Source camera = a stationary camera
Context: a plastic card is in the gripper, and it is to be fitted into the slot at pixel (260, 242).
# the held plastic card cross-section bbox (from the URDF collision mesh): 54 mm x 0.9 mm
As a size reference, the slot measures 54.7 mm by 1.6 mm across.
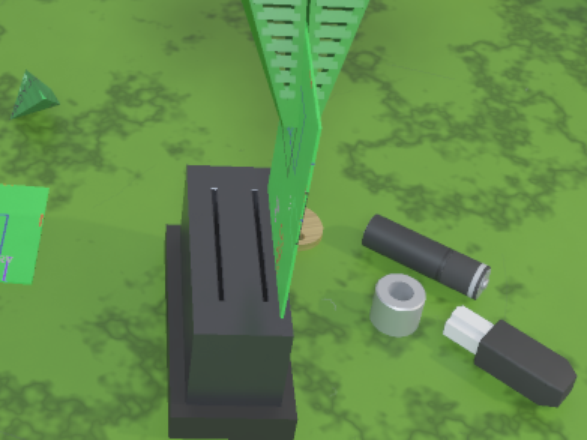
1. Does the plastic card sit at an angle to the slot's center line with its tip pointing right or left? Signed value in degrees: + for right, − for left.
-1
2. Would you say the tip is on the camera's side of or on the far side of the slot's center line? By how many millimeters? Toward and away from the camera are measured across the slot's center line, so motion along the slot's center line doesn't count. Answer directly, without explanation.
Camera's side, 23.5 mm
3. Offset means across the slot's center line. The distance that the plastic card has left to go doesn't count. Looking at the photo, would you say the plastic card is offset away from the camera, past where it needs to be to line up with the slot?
No
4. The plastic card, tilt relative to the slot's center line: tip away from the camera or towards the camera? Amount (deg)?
Away, 6°
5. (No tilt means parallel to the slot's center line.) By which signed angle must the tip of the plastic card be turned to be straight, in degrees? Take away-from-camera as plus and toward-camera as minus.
-6°
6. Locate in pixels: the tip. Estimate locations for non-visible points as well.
[275, 250]
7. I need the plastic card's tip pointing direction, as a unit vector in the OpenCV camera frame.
[-0.08, 0.72, 0.69]
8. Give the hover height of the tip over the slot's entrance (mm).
20.5 mm
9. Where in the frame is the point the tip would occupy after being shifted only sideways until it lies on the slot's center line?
[266, 199]
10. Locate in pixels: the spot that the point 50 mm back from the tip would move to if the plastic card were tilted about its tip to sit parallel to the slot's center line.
[293, 133]
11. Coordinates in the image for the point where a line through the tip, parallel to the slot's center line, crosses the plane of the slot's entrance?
[268, 293]
